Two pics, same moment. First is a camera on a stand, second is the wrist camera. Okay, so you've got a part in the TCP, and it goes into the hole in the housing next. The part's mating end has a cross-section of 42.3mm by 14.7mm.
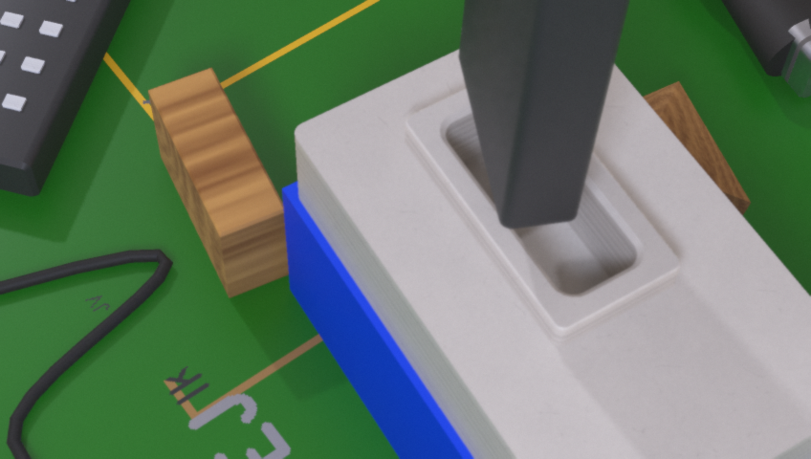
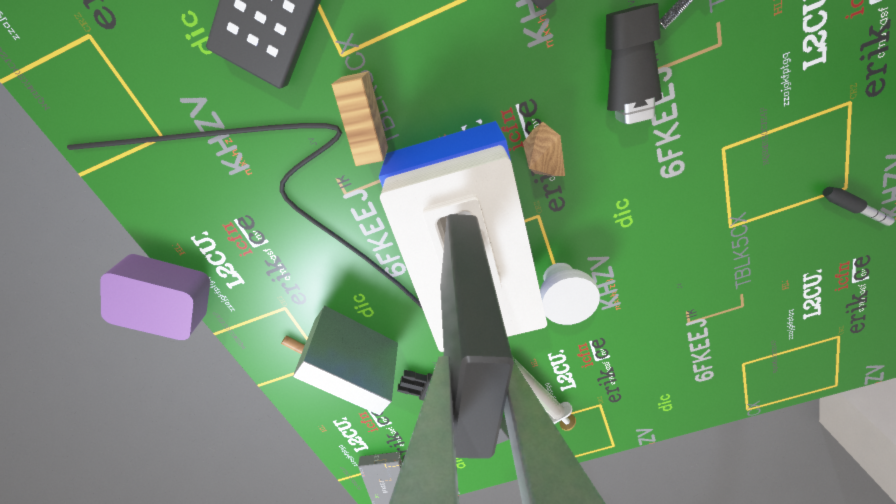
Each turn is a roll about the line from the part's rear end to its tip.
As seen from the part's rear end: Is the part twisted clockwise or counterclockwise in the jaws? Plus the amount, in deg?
7° clockwise
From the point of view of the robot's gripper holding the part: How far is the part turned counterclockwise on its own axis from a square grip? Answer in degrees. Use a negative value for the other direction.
-7
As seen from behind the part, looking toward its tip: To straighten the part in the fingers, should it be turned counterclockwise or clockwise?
Counterclockwise
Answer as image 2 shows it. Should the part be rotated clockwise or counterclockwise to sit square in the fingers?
Counterclockwise
